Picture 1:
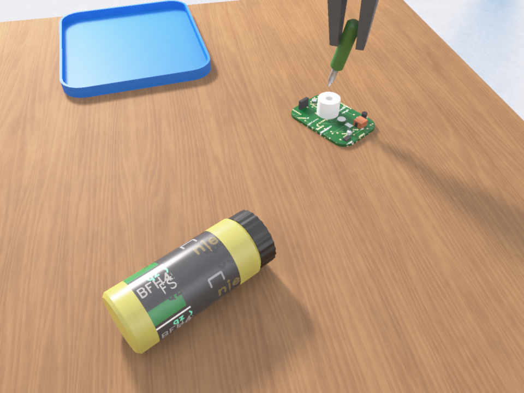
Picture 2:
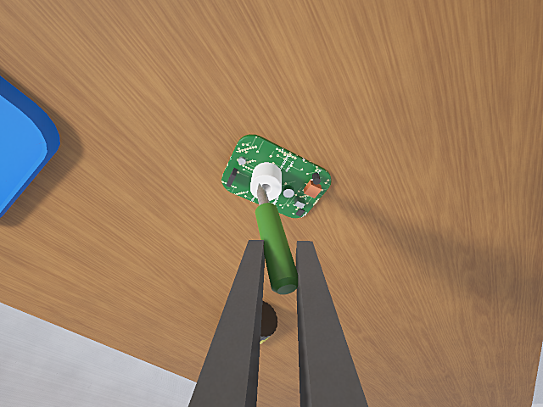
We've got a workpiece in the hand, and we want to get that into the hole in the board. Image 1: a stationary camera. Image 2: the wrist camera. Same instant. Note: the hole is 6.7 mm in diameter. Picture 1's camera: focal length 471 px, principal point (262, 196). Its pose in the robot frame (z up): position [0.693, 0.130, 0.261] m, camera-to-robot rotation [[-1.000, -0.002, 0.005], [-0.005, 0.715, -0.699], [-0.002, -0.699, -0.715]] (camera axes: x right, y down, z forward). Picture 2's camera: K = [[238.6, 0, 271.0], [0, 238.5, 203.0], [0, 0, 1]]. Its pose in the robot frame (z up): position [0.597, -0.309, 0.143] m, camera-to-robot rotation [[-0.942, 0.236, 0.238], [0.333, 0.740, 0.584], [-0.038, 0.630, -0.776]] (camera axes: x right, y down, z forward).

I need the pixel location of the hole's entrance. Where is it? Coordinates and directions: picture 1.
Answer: (329, 98)
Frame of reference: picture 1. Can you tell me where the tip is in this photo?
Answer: (328, 86)
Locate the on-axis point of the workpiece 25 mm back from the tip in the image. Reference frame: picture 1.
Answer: (337, 64)
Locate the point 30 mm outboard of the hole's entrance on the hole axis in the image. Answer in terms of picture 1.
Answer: (332, 68)
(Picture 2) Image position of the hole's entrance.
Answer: (265, 188)
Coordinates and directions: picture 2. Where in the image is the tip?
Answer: (259, 183)
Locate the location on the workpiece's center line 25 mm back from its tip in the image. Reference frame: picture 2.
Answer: (266, 213)
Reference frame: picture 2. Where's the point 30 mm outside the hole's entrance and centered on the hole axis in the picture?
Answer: (262, 221)
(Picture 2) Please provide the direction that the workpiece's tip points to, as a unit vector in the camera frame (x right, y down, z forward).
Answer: [-0.20, -0.68, 0.71]
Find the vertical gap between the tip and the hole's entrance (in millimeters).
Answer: 6.2 mm
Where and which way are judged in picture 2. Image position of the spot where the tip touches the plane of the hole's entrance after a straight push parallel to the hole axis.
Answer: (259, 178)
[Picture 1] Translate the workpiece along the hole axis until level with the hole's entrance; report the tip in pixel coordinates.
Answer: (327, 92)
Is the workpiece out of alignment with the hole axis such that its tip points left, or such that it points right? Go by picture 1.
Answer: left
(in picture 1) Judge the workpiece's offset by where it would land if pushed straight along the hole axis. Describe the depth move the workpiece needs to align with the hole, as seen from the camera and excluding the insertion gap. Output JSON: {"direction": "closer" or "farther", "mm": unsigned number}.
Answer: {"direction": "closer", "mm": 8.6}
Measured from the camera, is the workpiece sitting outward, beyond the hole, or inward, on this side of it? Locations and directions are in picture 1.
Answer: Outward
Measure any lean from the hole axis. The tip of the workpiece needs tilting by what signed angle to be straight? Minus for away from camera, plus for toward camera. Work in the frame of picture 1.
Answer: +7°
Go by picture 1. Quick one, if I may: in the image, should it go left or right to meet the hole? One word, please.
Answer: right
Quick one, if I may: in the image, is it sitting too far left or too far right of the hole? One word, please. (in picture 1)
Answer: left
